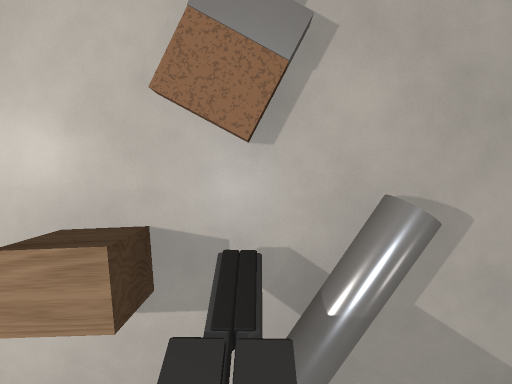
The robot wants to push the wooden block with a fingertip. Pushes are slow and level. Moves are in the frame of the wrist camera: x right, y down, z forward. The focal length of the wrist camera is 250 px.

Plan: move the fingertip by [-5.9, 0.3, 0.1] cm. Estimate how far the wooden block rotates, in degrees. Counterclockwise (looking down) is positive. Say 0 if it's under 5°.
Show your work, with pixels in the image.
The push goes from [240, 261] to [133, 265].
In the image, it goes mostly left.
The center of mass is at [83, 274]. Projected to the push's height, it's at [96, 267].
The push's line passes through the center of mass.
Pushing left, through the center of mass, slides it with almost no turn.
Answer: 0
